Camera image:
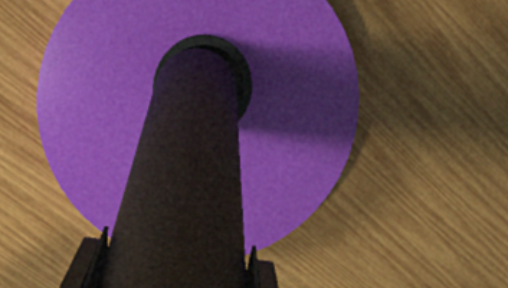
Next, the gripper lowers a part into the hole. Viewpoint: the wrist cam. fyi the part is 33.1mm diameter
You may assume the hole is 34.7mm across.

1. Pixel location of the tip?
[195, 90]
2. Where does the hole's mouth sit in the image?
[202, 89]
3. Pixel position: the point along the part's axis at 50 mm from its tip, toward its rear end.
[188, 146]
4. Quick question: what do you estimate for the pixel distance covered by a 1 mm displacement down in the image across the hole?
2.5
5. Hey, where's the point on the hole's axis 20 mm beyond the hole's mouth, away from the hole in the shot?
[200, 100]
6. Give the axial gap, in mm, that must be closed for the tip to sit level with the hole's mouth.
Can't tell exactly when looking along the axis: roughly 0 to 9 mm. A look from the side would settle it.
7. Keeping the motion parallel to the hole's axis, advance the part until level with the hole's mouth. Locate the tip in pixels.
[195, 88]
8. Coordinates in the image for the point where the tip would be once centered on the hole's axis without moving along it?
[201, 91]
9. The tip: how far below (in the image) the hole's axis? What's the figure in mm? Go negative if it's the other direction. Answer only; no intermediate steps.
0
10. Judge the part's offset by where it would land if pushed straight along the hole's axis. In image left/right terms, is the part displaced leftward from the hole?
Yes
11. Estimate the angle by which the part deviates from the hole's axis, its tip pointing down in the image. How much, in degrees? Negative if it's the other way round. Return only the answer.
-9.9
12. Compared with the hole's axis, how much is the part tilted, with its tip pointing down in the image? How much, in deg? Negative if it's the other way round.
-9.9
